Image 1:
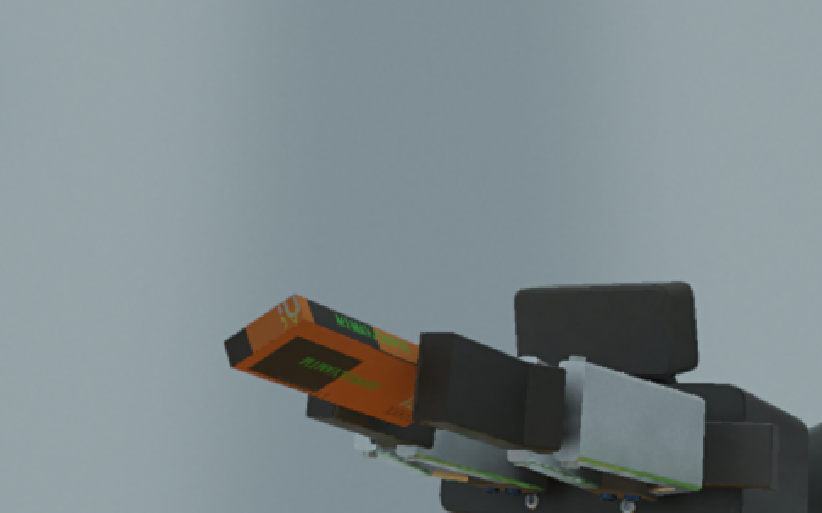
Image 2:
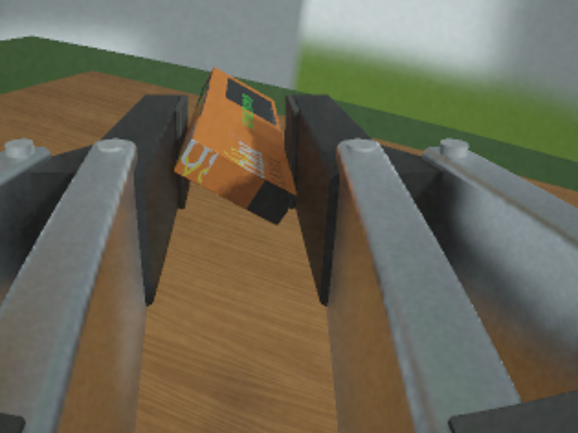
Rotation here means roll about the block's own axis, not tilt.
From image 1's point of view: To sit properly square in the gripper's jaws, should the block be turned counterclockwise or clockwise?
Clockwise
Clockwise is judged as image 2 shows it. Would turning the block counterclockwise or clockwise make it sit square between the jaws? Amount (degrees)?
Counterclockwise, 30°
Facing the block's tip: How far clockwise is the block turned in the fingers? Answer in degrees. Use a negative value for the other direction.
-30
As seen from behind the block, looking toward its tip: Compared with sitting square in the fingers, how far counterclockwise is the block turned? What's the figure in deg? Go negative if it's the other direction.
-30
